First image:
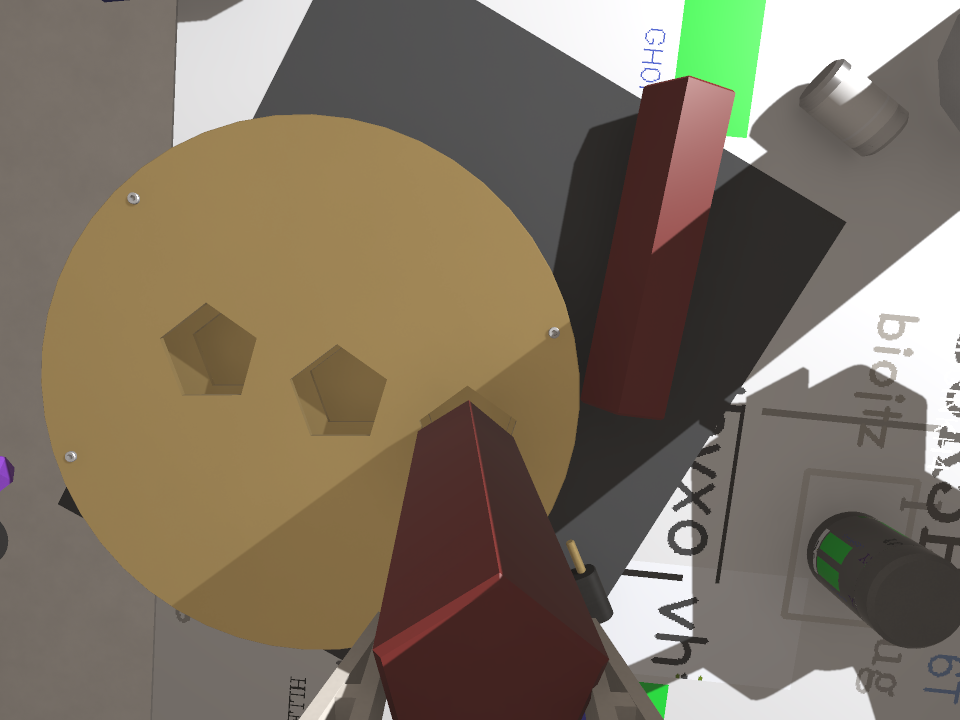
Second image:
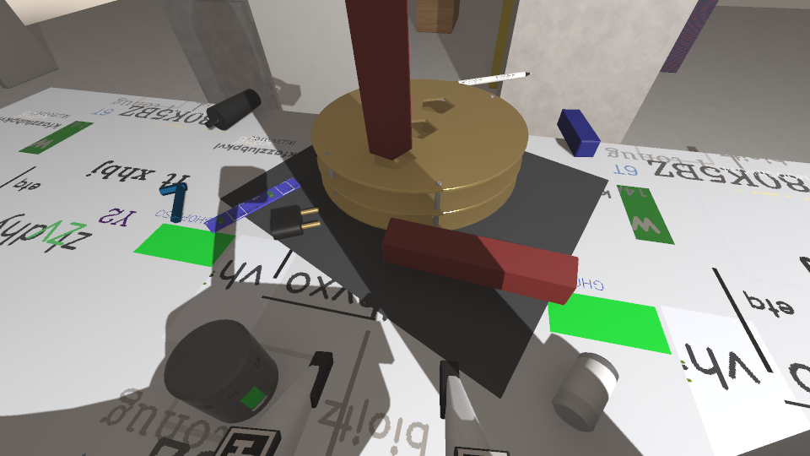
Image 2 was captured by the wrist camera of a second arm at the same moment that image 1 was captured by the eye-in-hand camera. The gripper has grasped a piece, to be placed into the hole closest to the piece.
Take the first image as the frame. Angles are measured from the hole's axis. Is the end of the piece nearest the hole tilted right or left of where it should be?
left
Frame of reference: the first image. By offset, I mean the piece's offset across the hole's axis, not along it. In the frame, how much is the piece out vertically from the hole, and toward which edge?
2.7 mm, toward the bottom edge
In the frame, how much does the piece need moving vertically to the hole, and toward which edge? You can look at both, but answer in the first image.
2.7 mm, toward the top edge
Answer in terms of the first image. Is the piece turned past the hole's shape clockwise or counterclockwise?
clockwise
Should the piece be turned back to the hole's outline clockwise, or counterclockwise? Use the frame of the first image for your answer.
counterclockwise
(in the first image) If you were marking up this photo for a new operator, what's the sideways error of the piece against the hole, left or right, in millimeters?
Left, 0.9 mm
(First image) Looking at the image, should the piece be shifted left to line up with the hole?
No
